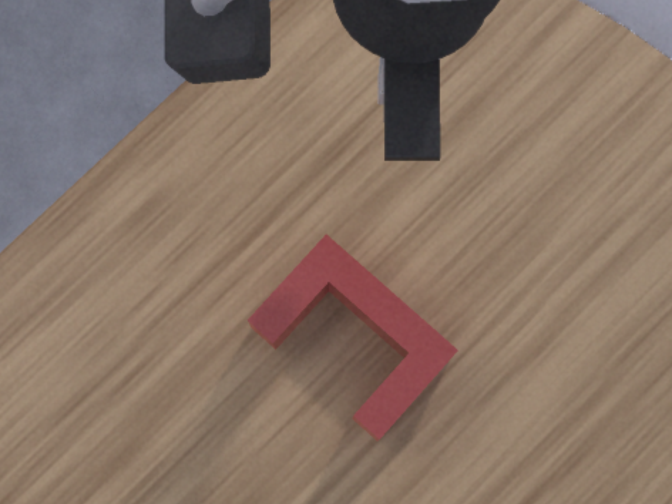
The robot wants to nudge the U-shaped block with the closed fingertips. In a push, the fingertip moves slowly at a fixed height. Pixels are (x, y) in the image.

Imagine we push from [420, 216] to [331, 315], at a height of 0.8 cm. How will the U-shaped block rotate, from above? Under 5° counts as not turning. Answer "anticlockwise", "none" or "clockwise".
anticlockwise
